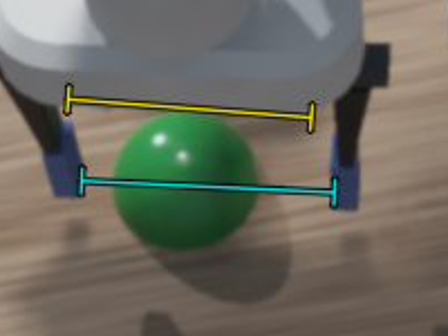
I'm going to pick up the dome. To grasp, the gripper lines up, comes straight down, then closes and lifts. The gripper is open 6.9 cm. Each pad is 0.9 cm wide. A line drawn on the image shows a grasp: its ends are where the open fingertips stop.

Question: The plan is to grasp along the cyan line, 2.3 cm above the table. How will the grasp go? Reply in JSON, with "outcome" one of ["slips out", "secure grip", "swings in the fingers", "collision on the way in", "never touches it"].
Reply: {"outcome": "never touches it"}
